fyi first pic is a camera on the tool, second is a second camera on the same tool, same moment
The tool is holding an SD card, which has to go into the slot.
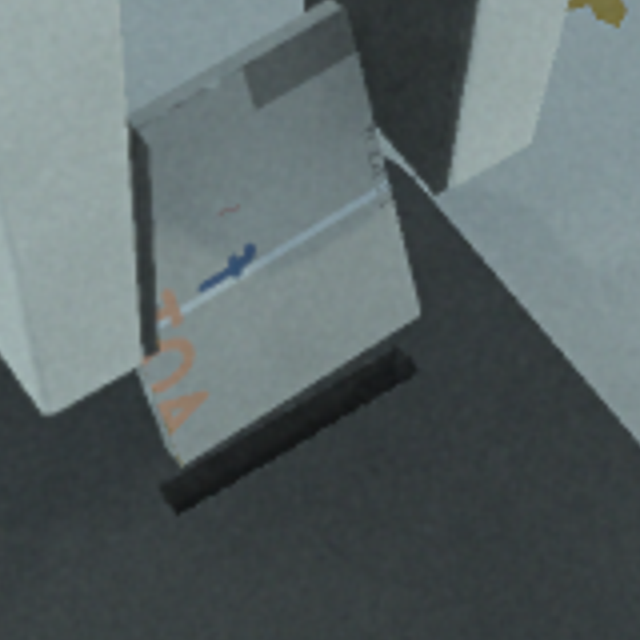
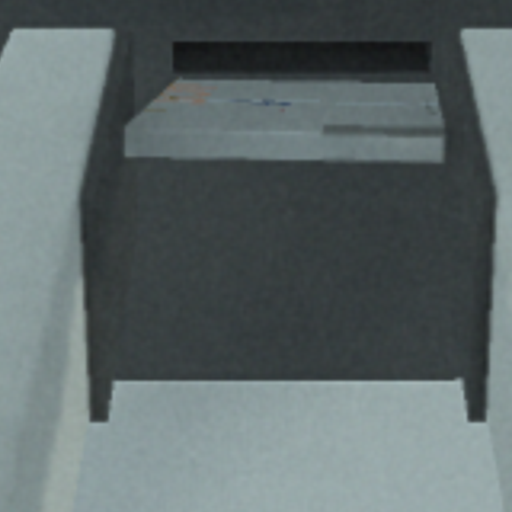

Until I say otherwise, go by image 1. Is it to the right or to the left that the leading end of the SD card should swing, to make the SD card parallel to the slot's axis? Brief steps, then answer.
Leading end at (297, 384)
30 mm back along its center line: (208, 102)
If it were straight, that would be at (311, 174)
The difference has a component of 109.7 px to the left
At about 14.08 px/mm, that's 109.7 / 14.08 = 7.8 mm
Its back end leans asin(7.8 / 30) = 15° that way, so its leading end points to the right
So: Left
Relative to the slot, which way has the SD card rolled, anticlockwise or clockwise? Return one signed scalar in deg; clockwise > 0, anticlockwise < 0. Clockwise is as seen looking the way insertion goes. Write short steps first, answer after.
Across its leading end, its midline runs from (176, 460) to (414, 310)
Matched to the slot, that would run from (176, 460) to (414, 310)
So it's rolled about 0°
So: 0
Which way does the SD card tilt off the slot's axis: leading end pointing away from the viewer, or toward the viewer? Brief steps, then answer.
Leading end at (297, 384)
30 mm back along its center line: (208, 102)
If it were straight, that would be at (311, 174)
The difference has a component of 80.6 px away from the viewer
At about 11.49 px/mm, that's 80.6 / 11.49 = 7.0 mm
Its back end leans asin(7.0 / 30) = 13° that way, so its leading end points toward the viewer
So: Toward
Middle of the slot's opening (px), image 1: (291, 427)
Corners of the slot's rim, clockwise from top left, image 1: (157, 486), (398, 344), (419, 370), (177, 514)
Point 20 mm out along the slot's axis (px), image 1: (299, 305)
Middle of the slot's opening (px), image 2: (301, 57)
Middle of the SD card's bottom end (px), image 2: (305, 92)
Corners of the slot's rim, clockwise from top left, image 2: (172, 43), (430, 43), (429, 72), (172, 72)
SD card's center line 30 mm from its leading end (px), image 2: (285, 142)
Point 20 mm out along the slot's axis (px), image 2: (302, 160)
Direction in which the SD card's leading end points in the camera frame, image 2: [0.06, 0.01, 1.00]
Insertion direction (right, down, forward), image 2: [0.00, -0.34, 0.94]
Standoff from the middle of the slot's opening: 7.3 mm
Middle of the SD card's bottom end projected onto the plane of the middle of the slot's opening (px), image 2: (304, 57)
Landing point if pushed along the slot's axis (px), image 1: (294, 425)
